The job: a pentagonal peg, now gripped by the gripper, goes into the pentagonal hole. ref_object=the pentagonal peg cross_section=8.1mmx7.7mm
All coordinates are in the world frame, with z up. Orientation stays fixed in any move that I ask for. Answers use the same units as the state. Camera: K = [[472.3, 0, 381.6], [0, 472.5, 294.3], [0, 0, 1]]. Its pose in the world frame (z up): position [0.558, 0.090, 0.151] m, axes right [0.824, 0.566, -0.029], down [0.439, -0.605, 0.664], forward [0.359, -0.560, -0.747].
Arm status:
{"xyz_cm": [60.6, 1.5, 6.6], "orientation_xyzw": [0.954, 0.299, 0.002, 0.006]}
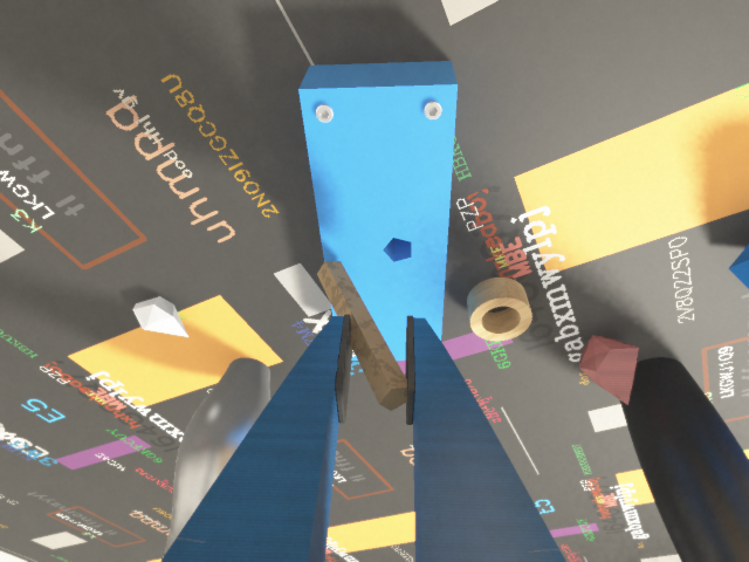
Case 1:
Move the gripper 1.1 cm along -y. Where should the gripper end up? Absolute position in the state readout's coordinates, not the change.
[60.6, 0.4, 6.6]
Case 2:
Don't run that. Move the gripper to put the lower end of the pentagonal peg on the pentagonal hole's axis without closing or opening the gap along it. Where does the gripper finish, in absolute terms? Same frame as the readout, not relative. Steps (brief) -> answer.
Now at [60.6, 1.5, 6.6]
Move by [1.3, 1.6, 0.0]
x: 60.6 + 1.3 = 61.9
y: 1.5 + 1.6 = 3.1
z: 6.6 + 0.0 = 6.6
Answer: [61.9, 3.1, 6.6]
